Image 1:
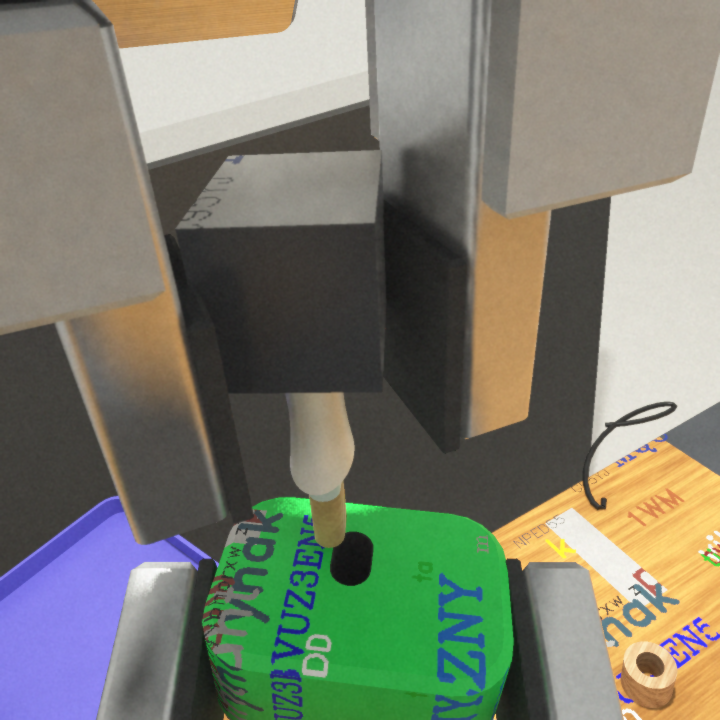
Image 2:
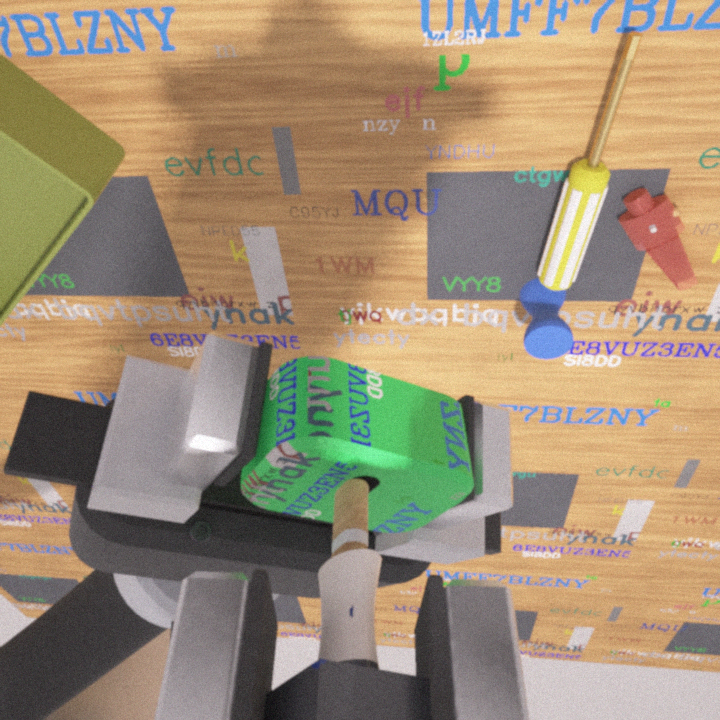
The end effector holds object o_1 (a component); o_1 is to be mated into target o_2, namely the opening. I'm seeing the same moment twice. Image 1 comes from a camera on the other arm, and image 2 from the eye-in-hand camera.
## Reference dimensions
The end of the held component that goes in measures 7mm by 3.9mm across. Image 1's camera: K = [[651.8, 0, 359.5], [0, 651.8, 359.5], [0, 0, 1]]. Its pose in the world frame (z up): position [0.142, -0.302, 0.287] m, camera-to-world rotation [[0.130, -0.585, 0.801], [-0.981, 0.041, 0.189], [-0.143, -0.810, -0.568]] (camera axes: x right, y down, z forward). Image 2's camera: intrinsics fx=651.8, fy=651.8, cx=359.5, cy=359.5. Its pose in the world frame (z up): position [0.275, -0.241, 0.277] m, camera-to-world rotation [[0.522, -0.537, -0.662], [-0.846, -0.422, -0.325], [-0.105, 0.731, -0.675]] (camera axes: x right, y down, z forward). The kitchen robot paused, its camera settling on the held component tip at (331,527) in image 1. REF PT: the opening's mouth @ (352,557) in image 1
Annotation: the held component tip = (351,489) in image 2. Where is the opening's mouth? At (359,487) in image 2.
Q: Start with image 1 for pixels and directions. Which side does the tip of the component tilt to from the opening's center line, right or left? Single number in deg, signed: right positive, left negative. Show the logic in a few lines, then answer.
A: Tip at (331,527)
30 mm back along its center line: (307,328)
If it were straight, that would be at (331,334)
The difference has a component of 23.9 px left
At about 9.79 px/mm, that's 23.9 / 9.79 = 2.4 mm
Its back end leans asin(2.4 / 30) = 5° that way, so its tip points right
Final answer: 5
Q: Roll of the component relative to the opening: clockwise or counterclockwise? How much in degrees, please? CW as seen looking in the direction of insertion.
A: 3 degrees counterclockwise
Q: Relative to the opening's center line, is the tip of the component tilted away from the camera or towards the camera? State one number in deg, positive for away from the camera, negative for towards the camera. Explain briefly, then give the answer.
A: Tip at (331,527)
30 mm back along its center line: (307,328)
If it were straight, that would be at (331,334)
The difference has a component of 6.3 px away from the camera
At about 5.46 px/mm, that's 6.3 / 5.46 = 1.2 mm
Its back end leans asin(1.2 / 30) = 2° that way, so its tip points towards the camera
Final answer: -2
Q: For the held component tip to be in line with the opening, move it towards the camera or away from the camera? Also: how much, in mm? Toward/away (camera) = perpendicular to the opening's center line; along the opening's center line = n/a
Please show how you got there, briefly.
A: Image 1: tip at (331,527), opening at (352,557)
Image 2: tip at (351,489), opening at (359,487)
Let g be the gap along the axis, d the offset away from image 1's camera, and s the offset to the right in image 1
s ≈ -2.7 mm
In image 1 it looks 3.7 mm out along the axis: 0.6 g + 0.8 d + 0.02 s = 3.7
In image 2 it looks 0.3 mm out along the axis: 0.89 g - 0.41 d + 0.19 s = 0.3
Solving: g = 2.3 mm, d = 3.0 mm
Final answer: 3.0 mm towards
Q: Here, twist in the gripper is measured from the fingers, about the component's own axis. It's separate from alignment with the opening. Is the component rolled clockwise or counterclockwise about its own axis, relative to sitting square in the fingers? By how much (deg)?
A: 26 degrees clockwise
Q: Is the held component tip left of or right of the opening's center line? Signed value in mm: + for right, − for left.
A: -2.7
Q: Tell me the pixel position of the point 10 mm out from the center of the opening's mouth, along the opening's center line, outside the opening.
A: (353,504)
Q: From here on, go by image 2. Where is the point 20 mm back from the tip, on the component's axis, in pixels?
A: (347,618)
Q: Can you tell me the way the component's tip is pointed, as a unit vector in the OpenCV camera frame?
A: [0.02, -0.75, 0.66]
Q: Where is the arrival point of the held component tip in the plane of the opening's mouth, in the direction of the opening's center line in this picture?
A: (351,476)
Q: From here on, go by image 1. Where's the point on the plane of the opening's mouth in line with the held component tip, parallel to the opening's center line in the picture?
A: (331,538)
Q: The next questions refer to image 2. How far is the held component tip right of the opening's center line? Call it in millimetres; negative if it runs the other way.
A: -1.3
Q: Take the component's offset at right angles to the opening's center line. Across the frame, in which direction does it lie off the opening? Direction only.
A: left
